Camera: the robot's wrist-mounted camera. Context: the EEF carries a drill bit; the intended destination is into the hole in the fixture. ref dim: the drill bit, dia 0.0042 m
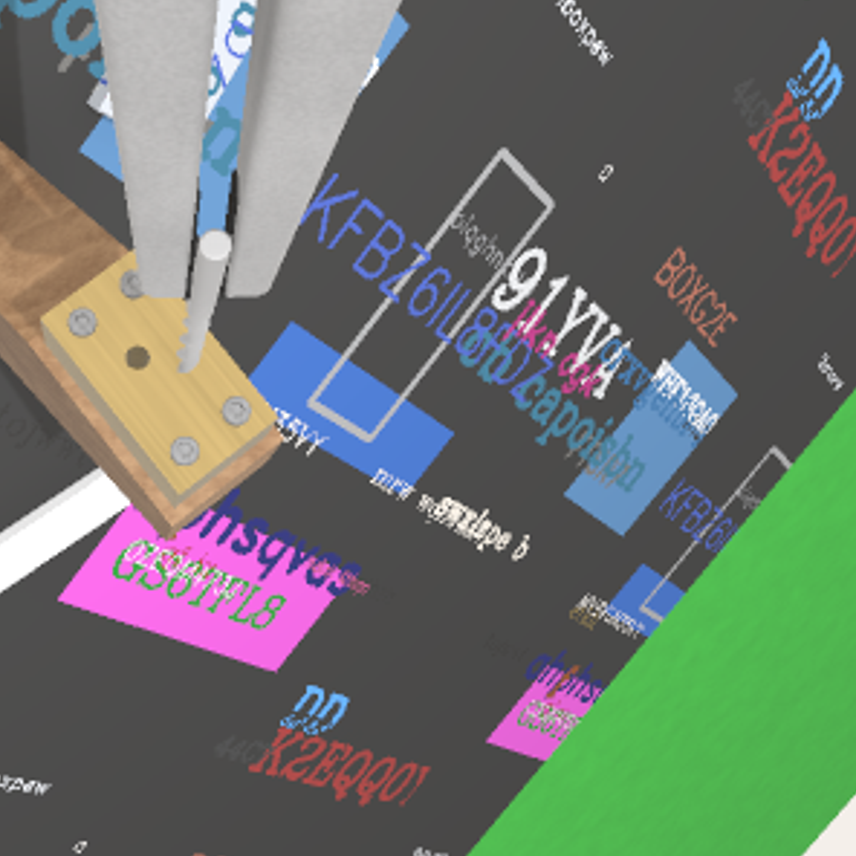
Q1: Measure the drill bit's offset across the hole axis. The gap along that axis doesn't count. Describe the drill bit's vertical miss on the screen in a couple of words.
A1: Too far down

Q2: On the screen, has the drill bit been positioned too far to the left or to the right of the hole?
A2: It has been positioned too far to the right.

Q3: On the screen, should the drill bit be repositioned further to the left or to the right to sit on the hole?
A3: It should be repositioned further to the left.
